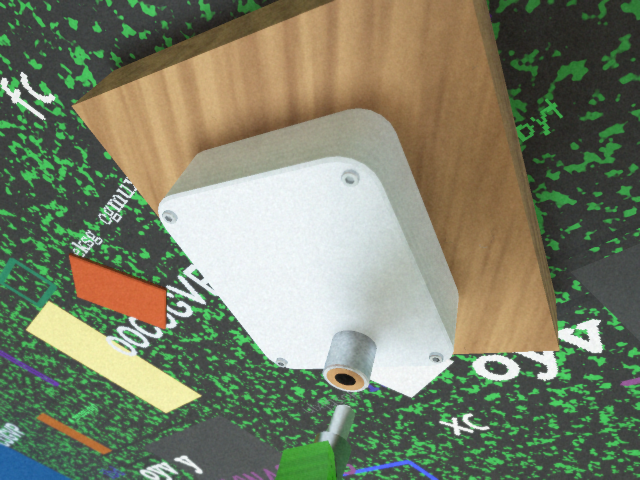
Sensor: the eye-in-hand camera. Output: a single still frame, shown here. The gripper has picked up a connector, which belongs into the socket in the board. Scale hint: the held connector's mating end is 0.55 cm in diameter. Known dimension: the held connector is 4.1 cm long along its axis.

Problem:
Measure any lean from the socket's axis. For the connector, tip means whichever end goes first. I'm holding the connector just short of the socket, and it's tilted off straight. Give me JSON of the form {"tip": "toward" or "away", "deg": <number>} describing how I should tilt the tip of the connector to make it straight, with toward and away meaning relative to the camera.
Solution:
{"tip": "toward", "deg": 9}
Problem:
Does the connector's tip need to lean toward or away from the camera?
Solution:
It needs to lean toward the camera.
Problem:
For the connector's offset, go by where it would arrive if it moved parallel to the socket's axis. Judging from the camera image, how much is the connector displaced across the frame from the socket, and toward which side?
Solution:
2.3 mm toward the right
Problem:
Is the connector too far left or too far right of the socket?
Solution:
right
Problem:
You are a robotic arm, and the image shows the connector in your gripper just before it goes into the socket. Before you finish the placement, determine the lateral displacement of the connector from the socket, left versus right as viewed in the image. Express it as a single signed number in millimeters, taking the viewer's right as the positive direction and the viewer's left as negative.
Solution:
+2.3 mm
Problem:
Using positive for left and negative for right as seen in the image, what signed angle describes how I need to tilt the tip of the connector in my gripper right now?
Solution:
6°
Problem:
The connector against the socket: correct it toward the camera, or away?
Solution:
away
